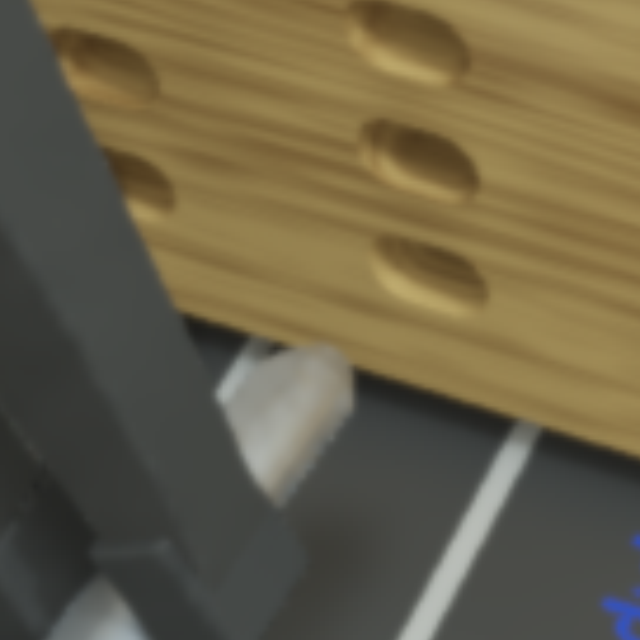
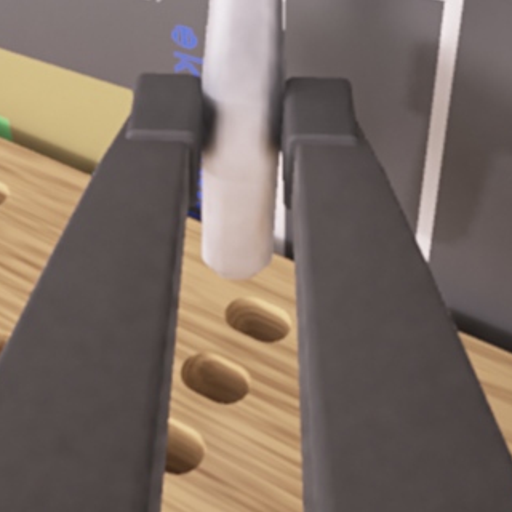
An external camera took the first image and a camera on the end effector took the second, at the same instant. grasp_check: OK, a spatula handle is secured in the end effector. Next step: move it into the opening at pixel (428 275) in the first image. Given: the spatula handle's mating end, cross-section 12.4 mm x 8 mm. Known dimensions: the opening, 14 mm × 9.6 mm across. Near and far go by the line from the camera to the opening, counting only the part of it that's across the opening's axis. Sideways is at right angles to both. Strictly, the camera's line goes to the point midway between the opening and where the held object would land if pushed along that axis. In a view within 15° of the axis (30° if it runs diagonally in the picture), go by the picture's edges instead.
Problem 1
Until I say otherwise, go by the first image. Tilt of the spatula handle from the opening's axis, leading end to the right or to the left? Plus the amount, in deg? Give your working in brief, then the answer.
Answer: Leading end at [320, 364]
10 mm back along its center line: [270, 430]
If it were straight, that would be at [273, 434]
The difference has a component of 4.3 px to the left
At about 10.31 px/mm, that's 4.3 / 10.31 = 0.4 mm
Its tail end leans asin(0.4 / 10) = 2° that way, so its leading end points to the right
Answer: 2° right
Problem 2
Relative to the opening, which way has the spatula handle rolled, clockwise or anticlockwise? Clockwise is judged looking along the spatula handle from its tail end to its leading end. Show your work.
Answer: Across its leading end, its midline runs from [308, 345] to [332, 382]
Matched to the opening, that would run from [318, 346] to [322, 381]
So it's rolled about 29° anticlockwise
Answer: anticlockwise
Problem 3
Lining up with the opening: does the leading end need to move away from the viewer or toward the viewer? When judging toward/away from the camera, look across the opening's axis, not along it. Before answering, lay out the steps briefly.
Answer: The first image: leading end at [320, 364], opening at [428, 275]
The second image: leading end at [236, 268], opening at [257, 319]
Let g be the gap along the axis, d the offset away from the first image's camera, and s the offset to the right in the first image
s ≈ -4.1 mm
In the first image it looks 13.1 mm out along the axis: 0.79 g + 0.61 d = 13.1
In the second image it looks -4.1 mm across the axis (right is positive): 0.8 d - 0.6 s = -4.1
Solving: g = 22.9 mm, d = -8.2 mm
Answer: away
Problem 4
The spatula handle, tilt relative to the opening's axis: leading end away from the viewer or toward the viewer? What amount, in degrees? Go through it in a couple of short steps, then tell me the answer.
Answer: If it were straight, the spatula handle would be seen about 54° from end-on
It's seen about 53° from end-on
Its tail end leans 54 - 53 = 1° toward the viewer, so its leading end points away from the viewer
Answer: 1° away
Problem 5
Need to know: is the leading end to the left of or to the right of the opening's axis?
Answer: left
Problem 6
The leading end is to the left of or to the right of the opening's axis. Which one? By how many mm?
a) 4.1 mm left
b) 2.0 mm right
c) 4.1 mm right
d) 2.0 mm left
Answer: a
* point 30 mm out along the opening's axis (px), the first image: [295, 477]
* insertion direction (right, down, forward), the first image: [0.44, -0.64, 0.63]
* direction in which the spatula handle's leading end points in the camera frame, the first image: [0.47, -0.61, 0.64]
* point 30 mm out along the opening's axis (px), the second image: [263, 208]
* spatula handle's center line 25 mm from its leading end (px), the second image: [240, 165]
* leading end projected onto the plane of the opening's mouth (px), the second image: [234, 351]
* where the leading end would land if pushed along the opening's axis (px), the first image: [421, 211]
